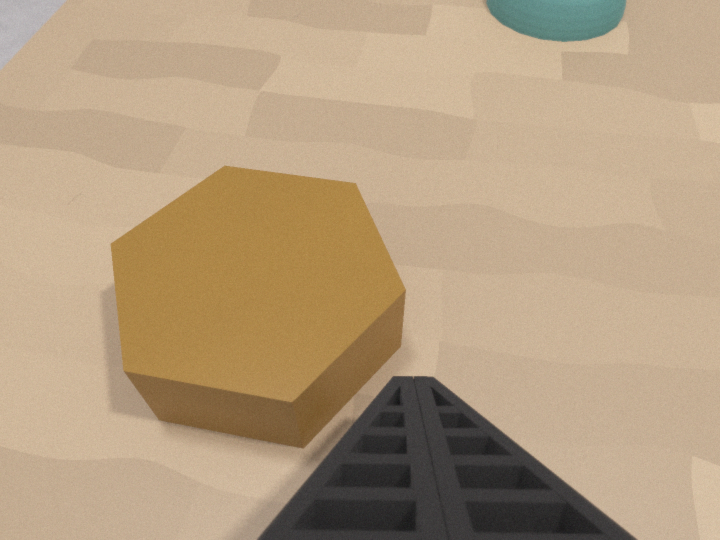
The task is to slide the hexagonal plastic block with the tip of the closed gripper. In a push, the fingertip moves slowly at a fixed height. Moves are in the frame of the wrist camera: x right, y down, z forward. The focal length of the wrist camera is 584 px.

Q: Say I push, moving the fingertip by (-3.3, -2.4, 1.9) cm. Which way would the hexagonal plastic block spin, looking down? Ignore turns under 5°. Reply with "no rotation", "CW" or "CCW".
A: no rotation
